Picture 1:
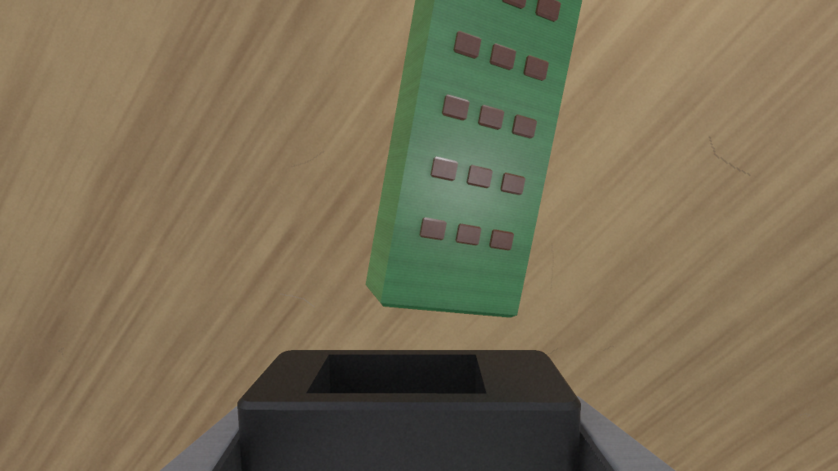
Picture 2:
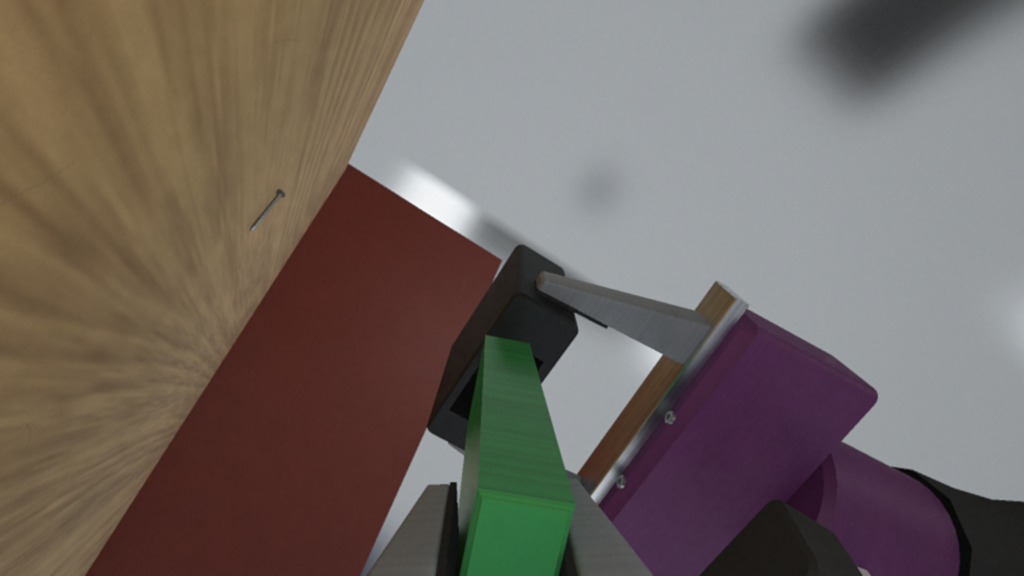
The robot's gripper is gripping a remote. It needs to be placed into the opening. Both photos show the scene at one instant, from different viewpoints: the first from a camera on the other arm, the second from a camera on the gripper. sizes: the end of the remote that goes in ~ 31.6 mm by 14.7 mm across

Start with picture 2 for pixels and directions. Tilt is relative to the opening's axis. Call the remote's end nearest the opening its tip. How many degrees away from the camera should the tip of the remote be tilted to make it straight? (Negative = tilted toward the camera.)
-11°
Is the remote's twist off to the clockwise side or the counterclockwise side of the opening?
counterclockwise
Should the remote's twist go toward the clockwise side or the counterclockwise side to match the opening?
clockwise
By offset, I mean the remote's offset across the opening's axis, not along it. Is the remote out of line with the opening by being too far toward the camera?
Yes
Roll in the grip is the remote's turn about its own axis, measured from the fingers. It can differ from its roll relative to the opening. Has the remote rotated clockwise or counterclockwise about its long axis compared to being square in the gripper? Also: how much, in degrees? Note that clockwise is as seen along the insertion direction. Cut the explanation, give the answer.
clockwise, 13°
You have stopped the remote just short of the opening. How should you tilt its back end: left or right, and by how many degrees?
Left, 3°
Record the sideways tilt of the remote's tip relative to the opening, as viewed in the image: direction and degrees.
Left, 3°
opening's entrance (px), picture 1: [399, 371]
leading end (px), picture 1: [439, 303]
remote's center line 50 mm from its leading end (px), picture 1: [481, 80]
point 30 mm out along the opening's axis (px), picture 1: [396, 238]
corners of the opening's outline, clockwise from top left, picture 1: [328, 354], [475, 354], [486, 393], [305, 393]
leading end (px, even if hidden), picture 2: [498, 383]
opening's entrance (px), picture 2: [495, 386]
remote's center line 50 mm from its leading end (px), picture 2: [500, 455]
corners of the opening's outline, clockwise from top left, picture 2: [498, 335], [544, 361], [492, 433], [448, 410]
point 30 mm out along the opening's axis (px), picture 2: [490, 436]
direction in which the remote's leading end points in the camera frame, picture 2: [-0.04, -0.15, 0.99]
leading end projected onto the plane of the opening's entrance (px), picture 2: [500, 363]
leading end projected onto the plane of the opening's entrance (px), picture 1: [439, 365]
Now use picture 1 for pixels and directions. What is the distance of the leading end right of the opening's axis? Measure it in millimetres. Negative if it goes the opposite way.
9.1
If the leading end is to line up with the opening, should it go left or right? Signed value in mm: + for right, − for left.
-9.1
